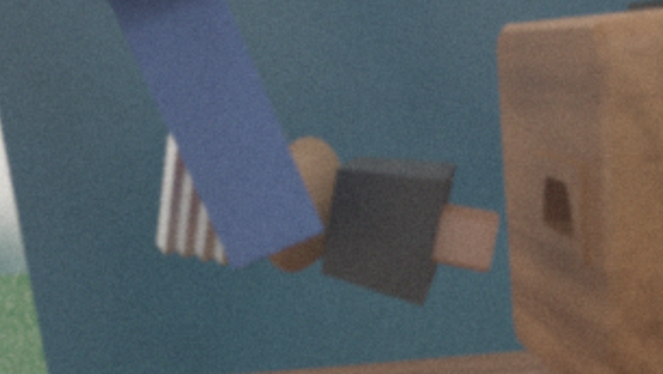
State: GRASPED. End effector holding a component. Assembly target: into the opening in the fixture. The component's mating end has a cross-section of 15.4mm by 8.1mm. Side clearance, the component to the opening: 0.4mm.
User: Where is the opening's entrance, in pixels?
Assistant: (556, 206)
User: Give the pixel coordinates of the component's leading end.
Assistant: (494, 241)
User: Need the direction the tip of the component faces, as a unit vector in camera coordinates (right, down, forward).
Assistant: [0.98, 0.19, -0.09]
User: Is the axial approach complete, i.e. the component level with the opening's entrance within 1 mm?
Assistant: no
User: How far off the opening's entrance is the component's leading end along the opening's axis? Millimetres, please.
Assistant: 11 mm
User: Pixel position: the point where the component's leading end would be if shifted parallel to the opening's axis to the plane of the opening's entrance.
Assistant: (560, 232)
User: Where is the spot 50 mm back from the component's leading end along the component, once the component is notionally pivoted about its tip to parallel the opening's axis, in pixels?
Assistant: (187, 280)
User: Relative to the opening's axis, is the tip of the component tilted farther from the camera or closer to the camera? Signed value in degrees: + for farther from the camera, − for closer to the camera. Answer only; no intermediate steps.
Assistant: -14
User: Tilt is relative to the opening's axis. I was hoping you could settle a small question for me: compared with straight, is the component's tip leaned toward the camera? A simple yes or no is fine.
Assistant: Yes
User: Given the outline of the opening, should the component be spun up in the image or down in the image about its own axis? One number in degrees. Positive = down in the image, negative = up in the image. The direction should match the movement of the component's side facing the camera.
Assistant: 0
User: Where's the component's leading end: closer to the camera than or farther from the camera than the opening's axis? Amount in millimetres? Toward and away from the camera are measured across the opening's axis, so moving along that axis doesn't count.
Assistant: 0 mm
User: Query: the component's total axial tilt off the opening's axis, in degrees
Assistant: 23°
